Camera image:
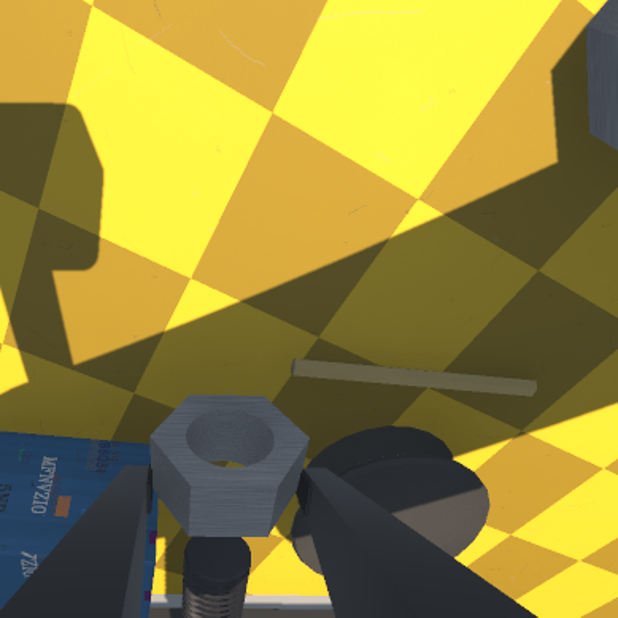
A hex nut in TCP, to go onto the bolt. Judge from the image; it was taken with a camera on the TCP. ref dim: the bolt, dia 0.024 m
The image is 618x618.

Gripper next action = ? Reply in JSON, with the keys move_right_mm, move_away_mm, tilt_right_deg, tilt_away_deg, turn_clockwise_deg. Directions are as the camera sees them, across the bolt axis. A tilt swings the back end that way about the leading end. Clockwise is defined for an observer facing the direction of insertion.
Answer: {"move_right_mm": 0.0, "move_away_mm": -0.1, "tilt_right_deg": 0, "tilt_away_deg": 0, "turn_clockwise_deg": 0}
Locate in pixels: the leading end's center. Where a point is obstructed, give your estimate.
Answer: (224, 488)
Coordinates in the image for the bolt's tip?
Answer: (218, 552)
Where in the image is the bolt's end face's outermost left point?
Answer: (186, 549)
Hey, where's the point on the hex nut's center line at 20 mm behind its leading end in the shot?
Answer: (230, 438)
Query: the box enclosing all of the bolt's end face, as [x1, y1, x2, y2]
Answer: [186, 528, 249, 578]
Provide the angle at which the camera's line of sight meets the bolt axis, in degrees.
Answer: 38.1 degrees
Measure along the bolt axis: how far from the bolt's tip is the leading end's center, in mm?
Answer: 31.6 mm
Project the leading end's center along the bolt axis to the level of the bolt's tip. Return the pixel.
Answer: (217, 552)
